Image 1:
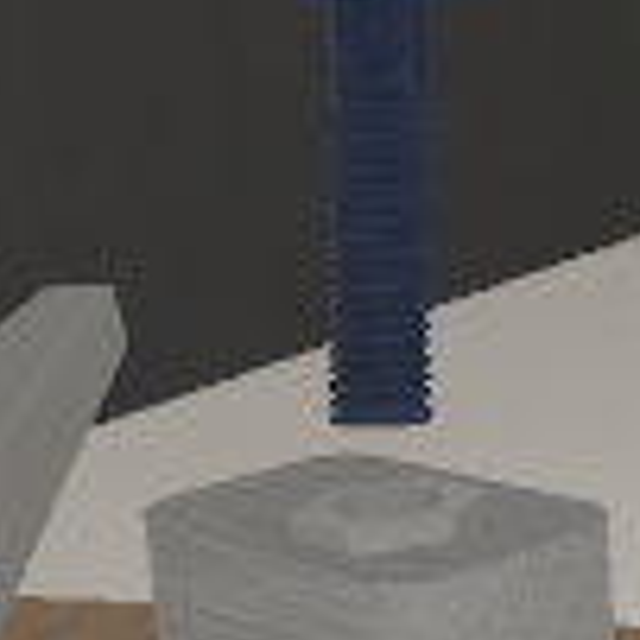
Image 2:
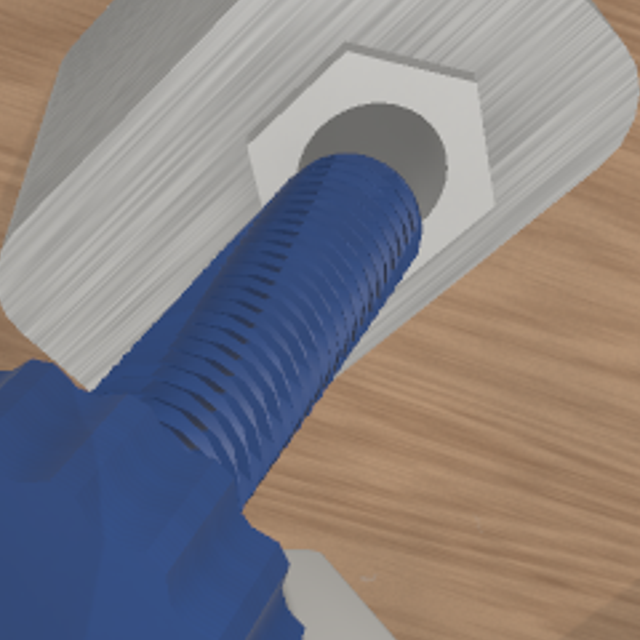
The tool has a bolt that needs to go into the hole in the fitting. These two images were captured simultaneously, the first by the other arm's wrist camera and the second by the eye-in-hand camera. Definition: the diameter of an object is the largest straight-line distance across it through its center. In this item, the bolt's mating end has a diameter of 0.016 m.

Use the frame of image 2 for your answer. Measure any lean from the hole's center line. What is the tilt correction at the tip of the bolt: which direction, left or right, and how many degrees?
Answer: Left, 19.7°

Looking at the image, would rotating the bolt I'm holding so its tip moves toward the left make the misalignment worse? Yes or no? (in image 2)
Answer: No

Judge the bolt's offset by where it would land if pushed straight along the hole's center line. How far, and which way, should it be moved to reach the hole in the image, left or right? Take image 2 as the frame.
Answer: 3.1 mm right

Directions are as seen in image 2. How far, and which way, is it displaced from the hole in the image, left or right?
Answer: 3.1 mm left
